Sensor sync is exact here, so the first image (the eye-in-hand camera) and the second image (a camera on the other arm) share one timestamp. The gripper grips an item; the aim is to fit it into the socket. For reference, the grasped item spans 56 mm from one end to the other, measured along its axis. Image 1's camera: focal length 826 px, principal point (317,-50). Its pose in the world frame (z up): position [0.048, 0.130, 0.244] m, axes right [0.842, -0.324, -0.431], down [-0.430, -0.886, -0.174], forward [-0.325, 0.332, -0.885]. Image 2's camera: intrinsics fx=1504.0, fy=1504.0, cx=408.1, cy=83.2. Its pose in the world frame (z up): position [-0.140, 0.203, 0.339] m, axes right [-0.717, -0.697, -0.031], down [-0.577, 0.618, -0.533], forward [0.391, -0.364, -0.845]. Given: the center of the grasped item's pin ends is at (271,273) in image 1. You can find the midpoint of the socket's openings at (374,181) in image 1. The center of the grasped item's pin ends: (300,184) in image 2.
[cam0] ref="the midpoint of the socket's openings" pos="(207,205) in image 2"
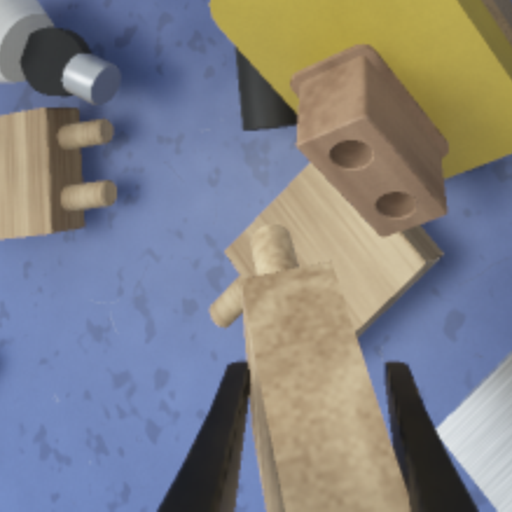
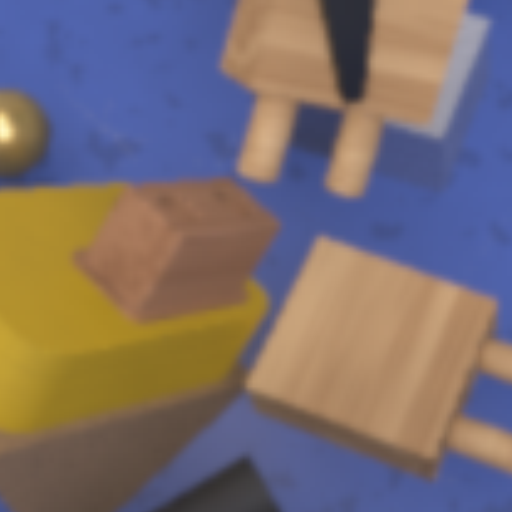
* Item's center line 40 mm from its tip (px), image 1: (324,492)
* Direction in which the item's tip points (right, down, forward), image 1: [-0.23, -0.42, 0.88]
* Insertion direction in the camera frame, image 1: [0.03, -0.57, 0.82]
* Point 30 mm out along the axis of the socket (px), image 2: (286,75)
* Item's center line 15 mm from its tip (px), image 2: (323,104)
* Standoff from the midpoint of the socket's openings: 18.7 mm
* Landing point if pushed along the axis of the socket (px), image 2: (248,267)
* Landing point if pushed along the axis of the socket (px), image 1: (278,190)
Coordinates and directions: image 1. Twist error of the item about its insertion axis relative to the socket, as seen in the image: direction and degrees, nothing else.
clockwise 33°
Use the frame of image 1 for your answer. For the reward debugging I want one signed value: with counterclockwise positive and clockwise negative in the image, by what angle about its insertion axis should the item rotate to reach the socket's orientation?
33°
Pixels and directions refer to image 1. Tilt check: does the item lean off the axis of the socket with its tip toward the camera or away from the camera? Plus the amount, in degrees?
Away, 9°
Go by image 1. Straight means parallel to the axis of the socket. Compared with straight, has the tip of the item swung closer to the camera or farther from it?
farther
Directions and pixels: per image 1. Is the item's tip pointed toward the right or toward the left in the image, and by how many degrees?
Toward the left, 15°
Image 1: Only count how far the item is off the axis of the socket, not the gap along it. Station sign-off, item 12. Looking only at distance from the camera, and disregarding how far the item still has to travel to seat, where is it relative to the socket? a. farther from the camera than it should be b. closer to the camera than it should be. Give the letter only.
a
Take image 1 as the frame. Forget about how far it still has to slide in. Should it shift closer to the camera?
Yes
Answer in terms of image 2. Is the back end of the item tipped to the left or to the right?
left
